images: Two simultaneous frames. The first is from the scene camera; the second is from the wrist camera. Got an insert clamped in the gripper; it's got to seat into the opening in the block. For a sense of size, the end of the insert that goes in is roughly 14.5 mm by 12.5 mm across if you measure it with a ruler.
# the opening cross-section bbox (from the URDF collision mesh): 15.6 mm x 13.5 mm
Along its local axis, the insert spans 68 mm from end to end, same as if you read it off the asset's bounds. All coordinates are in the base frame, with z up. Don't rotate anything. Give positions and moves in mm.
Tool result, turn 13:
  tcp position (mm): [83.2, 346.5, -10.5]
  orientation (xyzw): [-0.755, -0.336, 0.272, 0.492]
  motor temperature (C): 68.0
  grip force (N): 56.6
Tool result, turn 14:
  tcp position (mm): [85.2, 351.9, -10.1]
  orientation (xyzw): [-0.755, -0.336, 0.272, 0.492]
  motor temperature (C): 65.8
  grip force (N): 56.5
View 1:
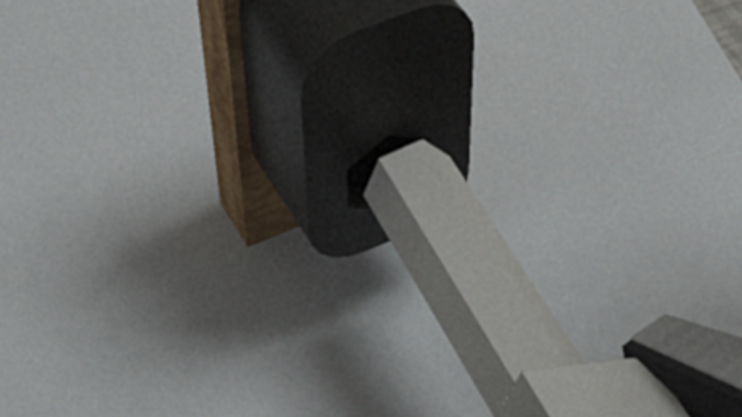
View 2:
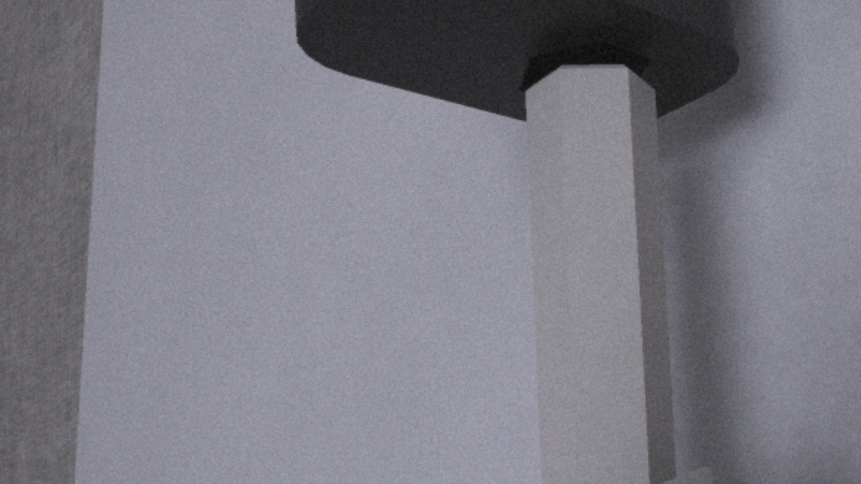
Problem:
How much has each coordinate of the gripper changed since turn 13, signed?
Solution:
[2.0, 5.4, 0.4]
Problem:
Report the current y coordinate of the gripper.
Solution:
351.9
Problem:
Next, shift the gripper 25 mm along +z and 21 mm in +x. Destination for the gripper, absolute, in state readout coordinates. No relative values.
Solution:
[106.2, 351.9, 14.9]
